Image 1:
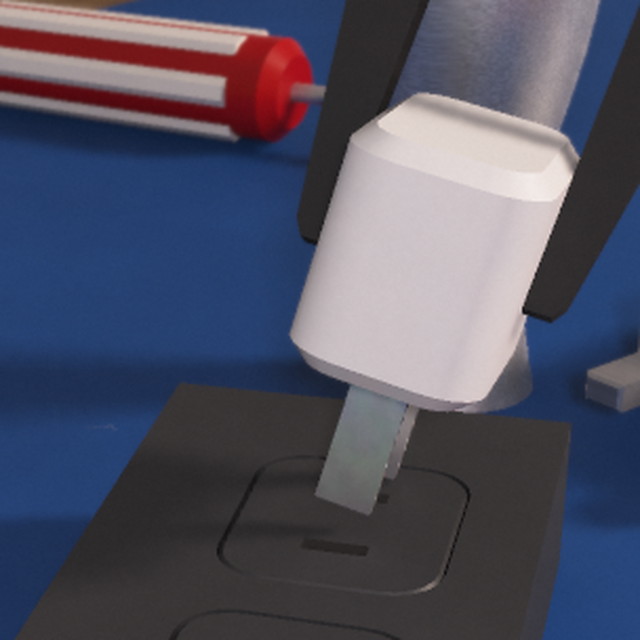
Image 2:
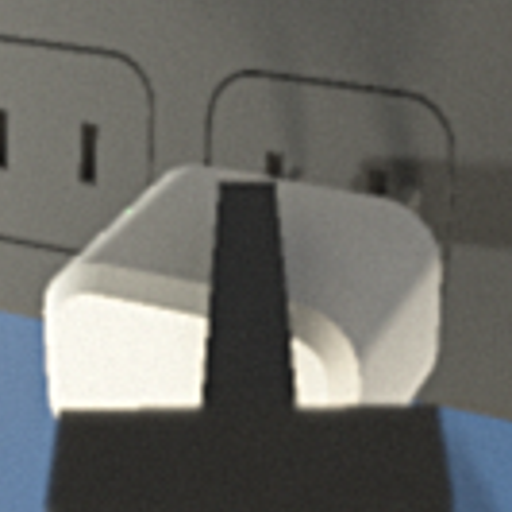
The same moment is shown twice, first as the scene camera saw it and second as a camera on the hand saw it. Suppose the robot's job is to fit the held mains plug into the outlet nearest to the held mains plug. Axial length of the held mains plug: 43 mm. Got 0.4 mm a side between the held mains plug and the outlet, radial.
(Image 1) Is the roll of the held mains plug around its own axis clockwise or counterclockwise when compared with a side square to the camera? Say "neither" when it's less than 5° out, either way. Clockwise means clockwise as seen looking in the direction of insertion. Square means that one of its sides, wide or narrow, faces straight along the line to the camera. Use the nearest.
Clockwise

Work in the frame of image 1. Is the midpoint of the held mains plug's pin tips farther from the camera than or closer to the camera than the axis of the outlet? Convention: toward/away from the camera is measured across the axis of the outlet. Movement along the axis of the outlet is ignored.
Farther

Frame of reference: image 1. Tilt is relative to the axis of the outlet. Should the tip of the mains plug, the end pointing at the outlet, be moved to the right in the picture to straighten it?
Yes

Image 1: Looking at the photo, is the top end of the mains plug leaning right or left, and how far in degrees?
Right, 15°

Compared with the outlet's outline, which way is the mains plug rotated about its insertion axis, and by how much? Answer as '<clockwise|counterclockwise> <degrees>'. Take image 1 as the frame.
clockwise 4

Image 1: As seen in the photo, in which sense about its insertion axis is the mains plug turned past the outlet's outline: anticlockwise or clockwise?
clockwise

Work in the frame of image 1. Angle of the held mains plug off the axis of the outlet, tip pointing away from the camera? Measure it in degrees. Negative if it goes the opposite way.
-5
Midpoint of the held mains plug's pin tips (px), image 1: [355, 488]
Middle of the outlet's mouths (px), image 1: [345, 520]
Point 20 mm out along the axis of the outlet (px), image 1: [351, 357]
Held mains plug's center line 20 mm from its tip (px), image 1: [409, 327]
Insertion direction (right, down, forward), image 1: [0.07, 0.90, 0.43]
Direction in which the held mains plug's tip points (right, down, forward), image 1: [-0.20, 0.89, 0.40]
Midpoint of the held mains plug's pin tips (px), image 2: [356, 203]
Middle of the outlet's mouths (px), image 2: [323, 193]
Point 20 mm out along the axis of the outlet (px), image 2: [229, 225]
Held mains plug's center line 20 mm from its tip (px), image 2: [285, 286]
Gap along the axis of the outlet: 2 mm
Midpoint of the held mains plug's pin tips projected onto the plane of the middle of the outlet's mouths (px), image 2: [363, 200]
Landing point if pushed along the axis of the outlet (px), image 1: [354, 501]
